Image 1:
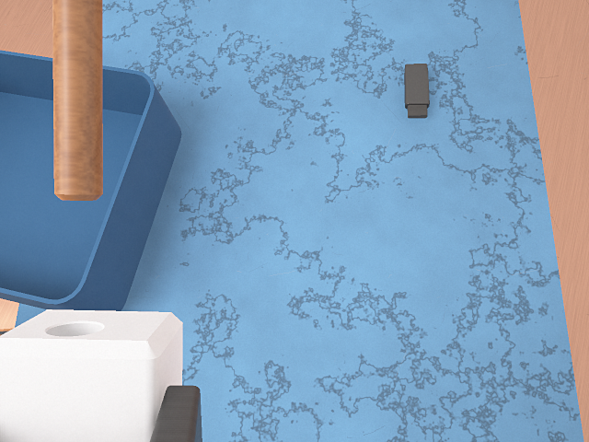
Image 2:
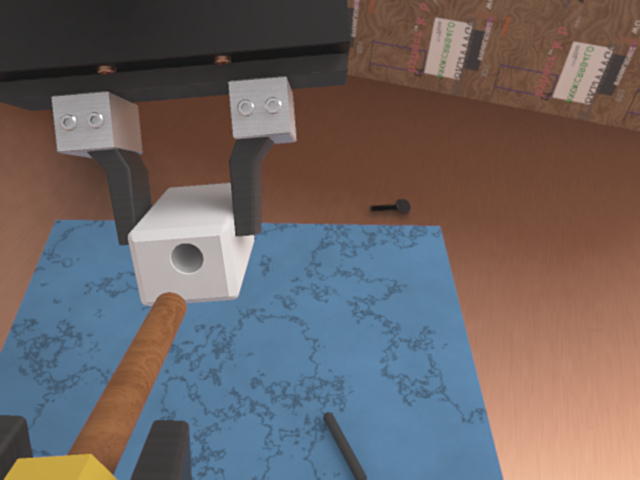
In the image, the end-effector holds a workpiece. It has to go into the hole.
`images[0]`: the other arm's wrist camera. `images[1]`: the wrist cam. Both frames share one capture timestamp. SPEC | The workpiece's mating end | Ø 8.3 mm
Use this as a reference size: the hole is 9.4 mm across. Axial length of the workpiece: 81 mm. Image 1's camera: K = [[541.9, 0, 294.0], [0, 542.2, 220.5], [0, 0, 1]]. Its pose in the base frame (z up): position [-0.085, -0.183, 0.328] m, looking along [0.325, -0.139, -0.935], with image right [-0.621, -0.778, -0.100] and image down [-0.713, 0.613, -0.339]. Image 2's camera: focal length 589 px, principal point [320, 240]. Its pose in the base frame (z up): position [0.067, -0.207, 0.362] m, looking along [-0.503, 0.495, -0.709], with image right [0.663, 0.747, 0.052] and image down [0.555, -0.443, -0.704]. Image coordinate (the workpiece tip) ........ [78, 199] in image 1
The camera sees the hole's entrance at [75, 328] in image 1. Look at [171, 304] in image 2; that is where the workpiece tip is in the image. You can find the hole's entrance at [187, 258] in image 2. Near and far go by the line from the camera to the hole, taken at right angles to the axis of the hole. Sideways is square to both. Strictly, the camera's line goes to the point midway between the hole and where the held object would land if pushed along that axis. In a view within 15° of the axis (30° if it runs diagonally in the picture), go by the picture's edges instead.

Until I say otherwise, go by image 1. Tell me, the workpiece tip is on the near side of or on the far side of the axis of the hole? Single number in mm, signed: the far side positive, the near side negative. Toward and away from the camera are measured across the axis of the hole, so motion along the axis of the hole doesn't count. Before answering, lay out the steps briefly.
Image 1: tip at [78, 199], hole at [75, 328]
Image 2: tip at [171, 304], hole at [187, 258]
Let g be the gap along the axis, d the offset away from image 1's camera, and s the offset to the right in image 1
s ≈ 0.8 mm
In image 1 it looks 23.1 mm out along the axis: 0.96 g + 0.26 d = 23.1
In image 2 it looks 2.1 mm across the axis (right is positive): 0.83 d - 0.56 s = 2.1
Solving: g = 23.2 mm, d = 3.1 mm
Answer: 3.1

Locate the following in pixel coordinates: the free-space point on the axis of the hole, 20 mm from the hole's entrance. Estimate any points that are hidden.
[74, 217]

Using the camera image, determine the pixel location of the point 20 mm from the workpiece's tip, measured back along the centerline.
[78, 88]

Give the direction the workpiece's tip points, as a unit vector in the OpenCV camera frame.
[-0.03, 1.00, 0.08]

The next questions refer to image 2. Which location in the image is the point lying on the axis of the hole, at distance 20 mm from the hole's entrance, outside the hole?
[170, 288]

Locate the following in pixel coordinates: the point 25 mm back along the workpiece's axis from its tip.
[144, 357]

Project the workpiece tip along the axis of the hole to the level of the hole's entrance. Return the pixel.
[190, 268]

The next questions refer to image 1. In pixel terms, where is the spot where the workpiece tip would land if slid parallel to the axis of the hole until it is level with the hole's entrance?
[79, 323]

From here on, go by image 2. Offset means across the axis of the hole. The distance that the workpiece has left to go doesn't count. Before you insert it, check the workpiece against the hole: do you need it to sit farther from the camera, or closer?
Closer

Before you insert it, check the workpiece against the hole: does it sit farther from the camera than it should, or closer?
Farther

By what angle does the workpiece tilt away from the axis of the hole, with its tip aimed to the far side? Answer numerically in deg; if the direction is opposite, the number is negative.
0
